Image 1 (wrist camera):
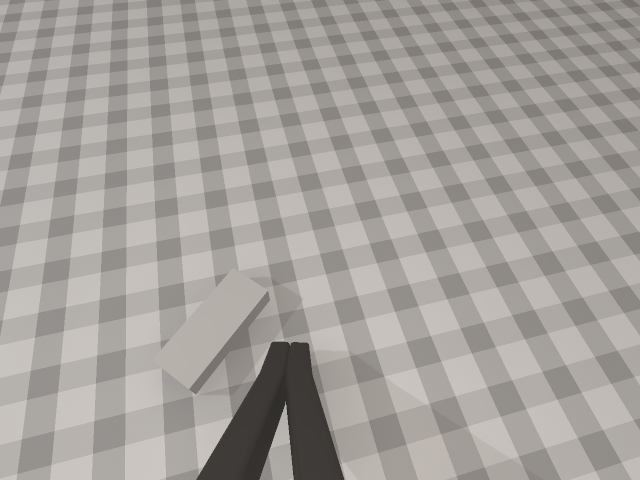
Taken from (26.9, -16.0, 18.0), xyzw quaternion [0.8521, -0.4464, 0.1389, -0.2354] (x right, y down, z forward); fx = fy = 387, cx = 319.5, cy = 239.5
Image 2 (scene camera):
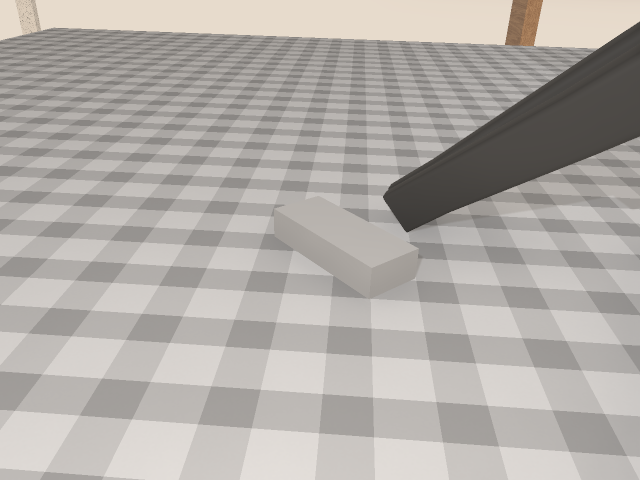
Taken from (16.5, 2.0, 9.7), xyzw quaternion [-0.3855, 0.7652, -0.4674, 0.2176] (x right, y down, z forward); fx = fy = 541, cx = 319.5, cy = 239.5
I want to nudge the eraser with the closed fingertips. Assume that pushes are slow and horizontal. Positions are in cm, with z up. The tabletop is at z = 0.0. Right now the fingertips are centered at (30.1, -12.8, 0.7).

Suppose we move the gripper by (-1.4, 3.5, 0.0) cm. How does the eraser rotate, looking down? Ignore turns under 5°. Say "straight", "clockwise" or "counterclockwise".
clockwise

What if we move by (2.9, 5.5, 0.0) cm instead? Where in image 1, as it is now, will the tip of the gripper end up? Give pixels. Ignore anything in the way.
(237, 249)

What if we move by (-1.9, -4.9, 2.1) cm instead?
(370, 472)
